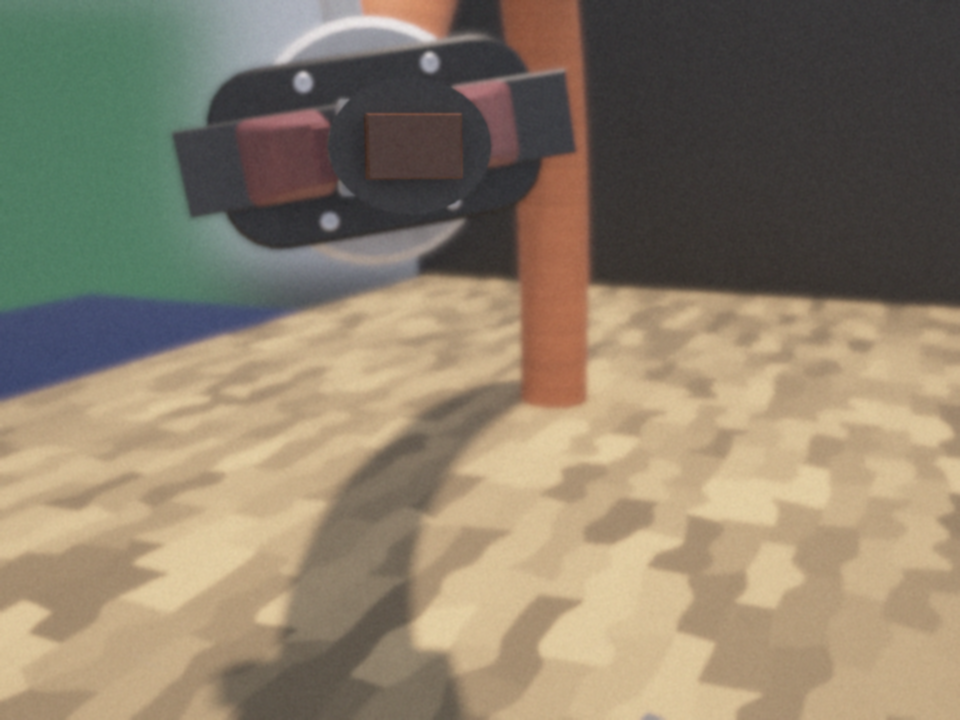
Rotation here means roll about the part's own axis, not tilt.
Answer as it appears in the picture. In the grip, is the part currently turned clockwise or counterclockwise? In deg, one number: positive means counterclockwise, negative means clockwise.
-9

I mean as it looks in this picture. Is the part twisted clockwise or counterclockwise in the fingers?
clockwise

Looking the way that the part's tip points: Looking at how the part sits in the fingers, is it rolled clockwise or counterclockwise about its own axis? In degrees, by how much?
counterclockwise, 9°

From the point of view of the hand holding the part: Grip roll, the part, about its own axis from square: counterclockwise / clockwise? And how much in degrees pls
counterclockwise, 9°
